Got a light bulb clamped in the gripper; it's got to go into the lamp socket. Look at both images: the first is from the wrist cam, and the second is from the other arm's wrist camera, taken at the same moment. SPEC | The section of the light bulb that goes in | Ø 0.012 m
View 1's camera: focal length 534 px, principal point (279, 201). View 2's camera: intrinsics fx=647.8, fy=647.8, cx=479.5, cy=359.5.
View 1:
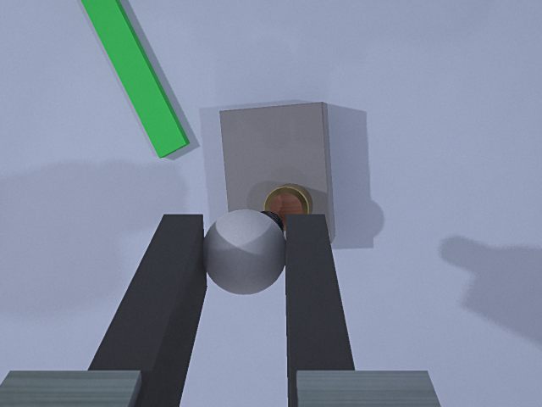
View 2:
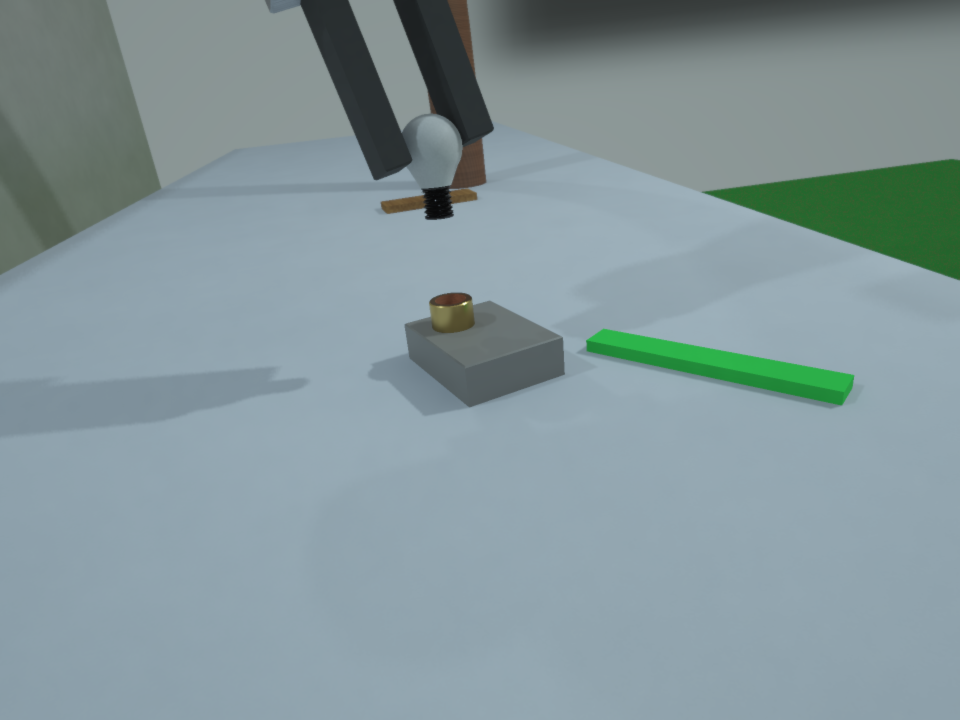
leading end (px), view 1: (267, 227)
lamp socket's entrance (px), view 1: (286, 209)
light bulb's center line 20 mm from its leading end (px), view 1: (250, 245)
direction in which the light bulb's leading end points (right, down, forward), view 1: [0.22, -0.21, 0.95]
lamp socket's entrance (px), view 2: (450, 299)
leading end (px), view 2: (439, 217)
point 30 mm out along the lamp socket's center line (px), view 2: (441, 227)
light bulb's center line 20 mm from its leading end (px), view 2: (433, 164)
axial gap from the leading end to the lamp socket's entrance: 34 mm
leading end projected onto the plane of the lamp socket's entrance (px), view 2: (449, 298)
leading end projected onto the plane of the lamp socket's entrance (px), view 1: (286, 211)

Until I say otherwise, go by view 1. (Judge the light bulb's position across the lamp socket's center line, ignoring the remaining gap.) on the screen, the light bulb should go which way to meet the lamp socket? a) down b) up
b

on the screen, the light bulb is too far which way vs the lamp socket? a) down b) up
a

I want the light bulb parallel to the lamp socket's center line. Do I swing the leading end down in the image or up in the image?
down

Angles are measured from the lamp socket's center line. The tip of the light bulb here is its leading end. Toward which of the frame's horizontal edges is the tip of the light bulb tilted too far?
Toward the top edge

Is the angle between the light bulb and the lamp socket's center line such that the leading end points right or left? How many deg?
1 degree right

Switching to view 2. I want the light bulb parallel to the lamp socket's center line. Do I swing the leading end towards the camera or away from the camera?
away
